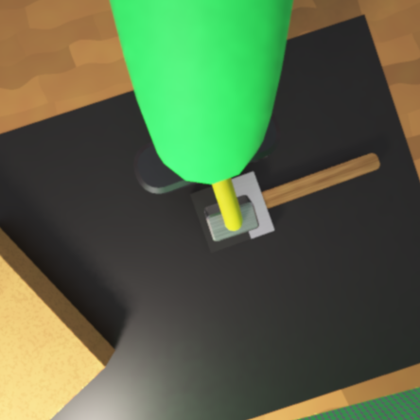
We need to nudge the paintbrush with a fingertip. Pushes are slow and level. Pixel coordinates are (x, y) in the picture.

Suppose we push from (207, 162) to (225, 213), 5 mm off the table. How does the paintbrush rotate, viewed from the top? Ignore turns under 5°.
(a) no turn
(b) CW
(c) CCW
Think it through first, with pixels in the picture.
In the picture, it goes mostly down.
The center of mass is at (263, 200).
The push's line passes left of the center of mass.
Pushing down, left of the center of mass, turns it counterclockwise.
Answer: c
